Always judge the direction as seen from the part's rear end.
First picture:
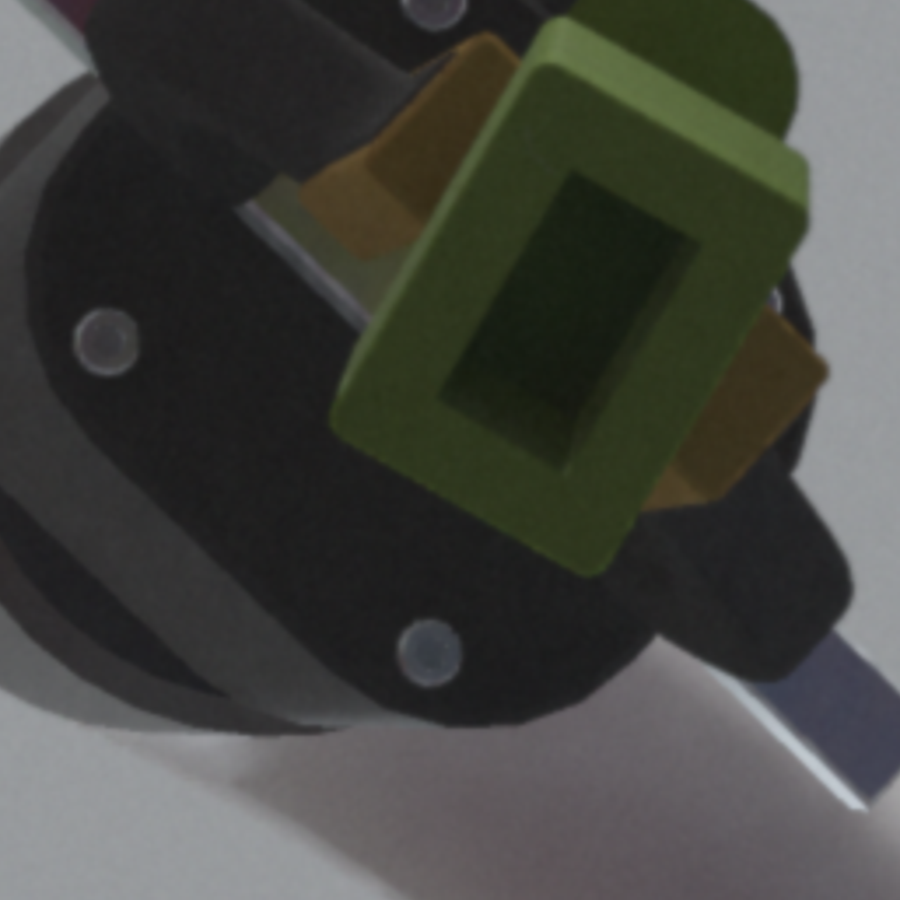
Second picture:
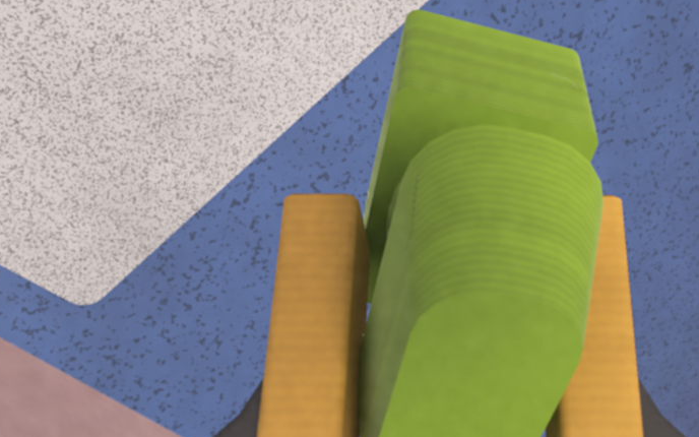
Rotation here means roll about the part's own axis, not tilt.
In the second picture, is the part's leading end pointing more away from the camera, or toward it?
away
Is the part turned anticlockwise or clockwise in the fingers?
clockwise
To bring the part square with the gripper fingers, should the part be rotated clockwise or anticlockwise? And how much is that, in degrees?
anticlockwise, 15°
